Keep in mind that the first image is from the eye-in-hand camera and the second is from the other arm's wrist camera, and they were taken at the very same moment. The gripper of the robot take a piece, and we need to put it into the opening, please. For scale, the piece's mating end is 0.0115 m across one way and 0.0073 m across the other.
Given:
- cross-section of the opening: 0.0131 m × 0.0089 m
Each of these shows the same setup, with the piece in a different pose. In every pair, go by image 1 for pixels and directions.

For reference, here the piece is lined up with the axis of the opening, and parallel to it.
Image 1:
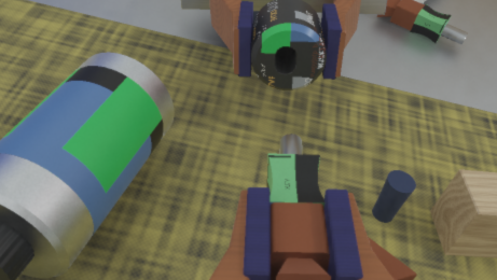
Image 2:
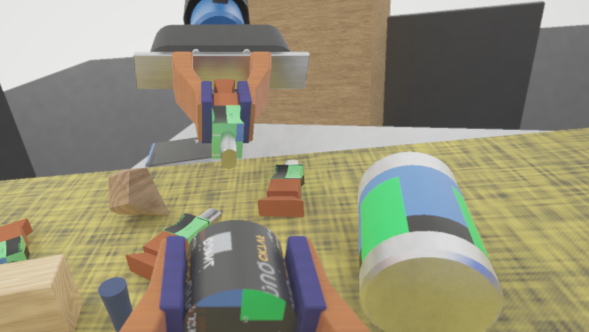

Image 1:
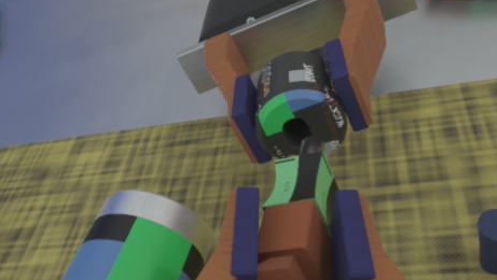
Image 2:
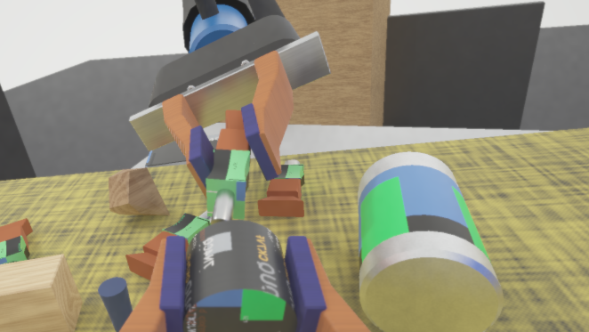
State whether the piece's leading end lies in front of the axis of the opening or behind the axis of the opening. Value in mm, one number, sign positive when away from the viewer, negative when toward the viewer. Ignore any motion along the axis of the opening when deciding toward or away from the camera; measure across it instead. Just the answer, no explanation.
-1.6
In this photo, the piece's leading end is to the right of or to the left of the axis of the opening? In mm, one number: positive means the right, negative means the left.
5.5
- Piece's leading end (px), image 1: (315, 148)
